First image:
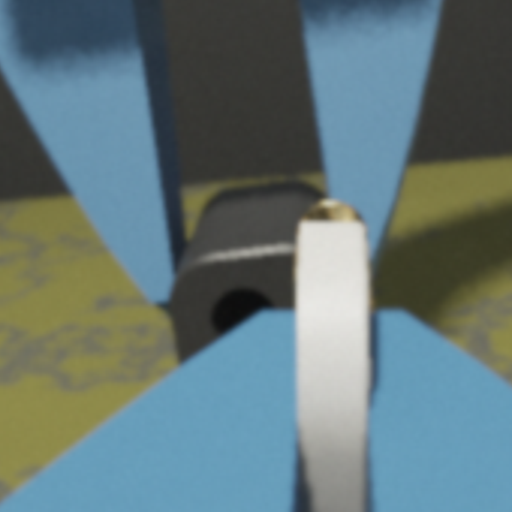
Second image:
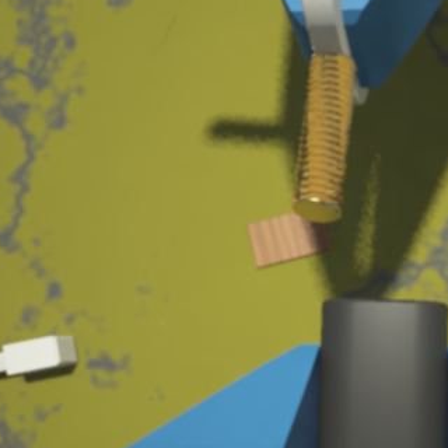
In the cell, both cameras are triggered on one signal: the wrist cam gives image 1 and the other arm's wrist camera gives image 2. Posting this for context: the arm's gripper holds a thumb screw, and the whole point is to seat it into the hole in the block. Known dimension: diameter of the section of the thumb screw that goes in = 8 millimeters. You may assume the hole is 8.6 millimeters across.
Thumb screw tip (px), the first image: [332, 230]
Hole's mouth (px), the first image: [244, 318]
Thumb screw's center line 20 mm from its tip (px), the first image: [332, 315]
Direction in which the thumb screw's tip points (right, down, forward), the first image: [-0.03, -0.48, 0.88]
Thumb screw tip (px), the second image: [316, 212]
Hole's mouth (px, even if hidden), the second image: [396, 303]
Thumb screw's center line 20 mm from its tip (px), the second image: [329, 101]
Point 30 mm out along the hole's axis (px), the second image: [400, 144]
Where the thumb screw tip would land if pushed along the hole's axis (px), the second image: [313, 294]
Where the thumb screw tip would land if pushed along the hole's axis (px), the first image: [329, 205]

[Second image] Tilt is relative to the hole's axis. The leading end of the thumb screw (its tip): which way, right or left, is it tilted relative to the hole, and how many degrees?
Left, 4°

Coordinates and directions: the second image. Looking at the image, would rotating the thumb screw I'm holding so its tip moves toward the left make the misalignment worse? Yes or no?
Yes

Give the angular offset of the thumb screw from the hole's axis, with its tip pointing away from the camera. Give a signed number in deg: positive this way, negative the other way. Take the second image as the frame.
-9

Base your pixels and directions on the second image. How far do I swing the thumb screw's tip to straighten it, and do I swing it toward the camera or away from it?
9°, away from the camera

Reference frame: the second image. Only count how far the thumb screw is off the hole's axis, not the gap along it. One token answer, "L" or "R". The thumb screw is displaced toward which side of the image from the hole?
L

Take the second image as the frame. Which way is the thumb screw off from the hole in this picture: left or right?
left

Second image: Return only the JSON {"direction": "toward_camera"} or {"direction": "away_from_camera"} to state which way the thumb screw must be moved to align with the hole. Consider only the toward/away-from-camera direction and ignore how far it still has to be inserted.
{"direction": "away_from_camera"}

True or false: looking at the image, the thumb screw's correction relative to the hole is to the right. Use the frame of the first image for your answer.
False

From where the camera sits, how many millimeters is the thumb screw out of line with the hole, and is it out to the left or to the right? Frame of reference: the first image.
10 mm, to the right
